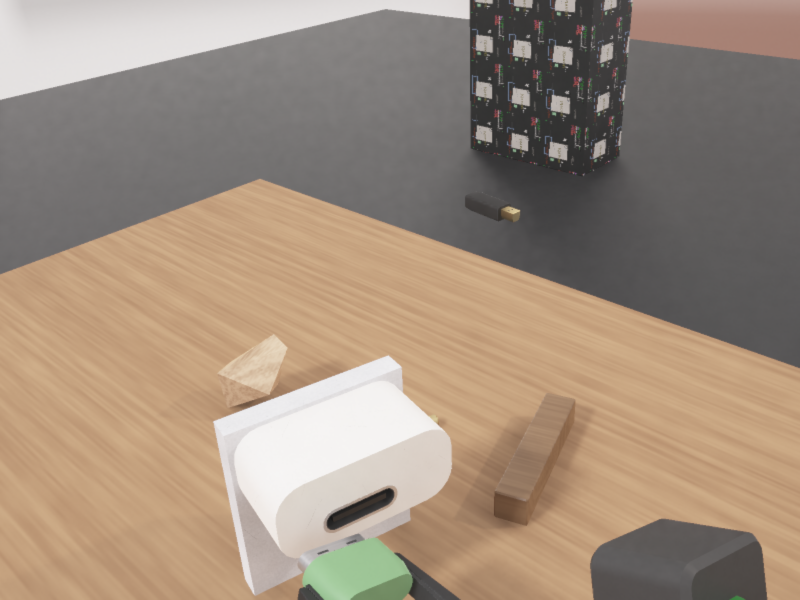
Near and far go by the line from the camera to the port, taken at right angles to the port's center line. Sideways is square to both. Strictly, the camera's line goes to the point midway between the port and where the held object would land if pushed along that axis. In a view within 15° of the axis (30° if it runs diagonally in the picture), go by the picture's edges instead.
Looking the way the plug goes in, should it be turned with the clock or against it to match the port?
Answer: Against it
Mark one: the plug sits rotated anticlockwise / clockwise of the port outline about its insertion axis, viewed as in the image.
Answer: clockwise
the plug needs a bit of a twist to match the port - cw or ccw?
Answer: ccw
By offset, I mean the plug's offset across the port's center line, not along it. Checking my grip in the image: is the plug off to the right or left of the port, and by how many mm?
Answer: Left, 16.0 mm
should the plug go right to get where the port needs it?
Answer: yes
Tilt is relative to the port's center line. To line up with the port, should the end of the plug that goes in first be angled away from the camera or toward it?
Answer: away
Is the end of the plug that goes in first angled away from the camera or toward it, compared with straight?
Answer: toward
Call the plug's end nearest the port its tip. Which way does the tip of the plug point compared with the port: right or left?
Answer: Left
